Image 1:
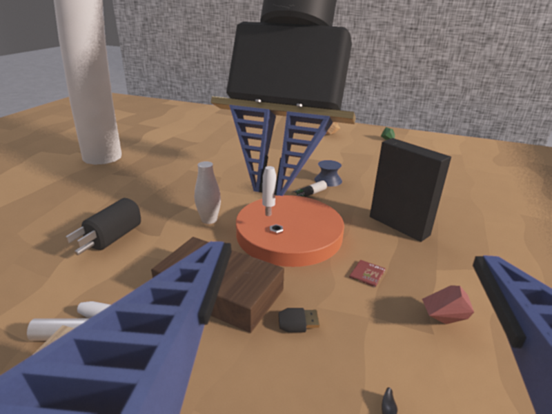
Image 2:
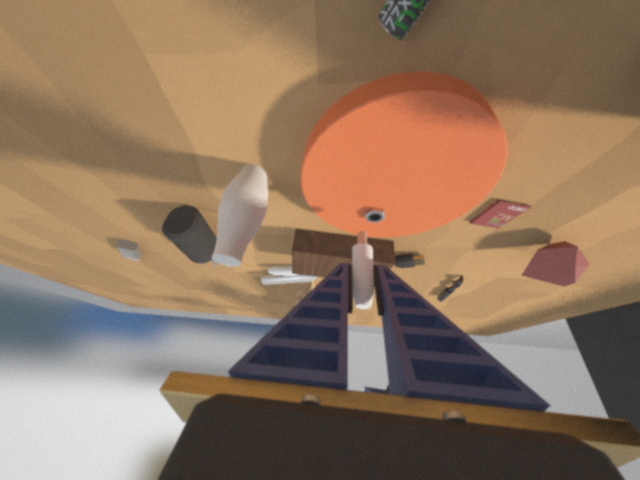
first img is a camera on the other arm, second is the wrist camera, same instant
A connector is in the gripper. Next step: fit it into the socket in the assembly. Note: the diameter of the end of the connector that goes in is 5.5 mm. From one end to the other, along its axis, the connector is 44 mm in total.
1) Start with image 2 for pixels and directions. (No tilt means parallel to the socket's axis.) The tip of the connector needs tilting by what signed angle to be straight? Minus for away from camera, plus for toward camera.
+3.1°

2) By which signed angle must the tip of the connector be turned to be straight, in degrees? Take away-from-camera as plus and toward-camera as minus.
-3.1°

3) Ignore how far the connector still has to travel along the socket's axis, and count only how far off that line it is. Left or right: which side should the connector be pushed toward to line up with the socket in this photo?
right

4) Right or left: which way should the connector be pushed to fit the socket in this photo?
It should be pushed to the right.
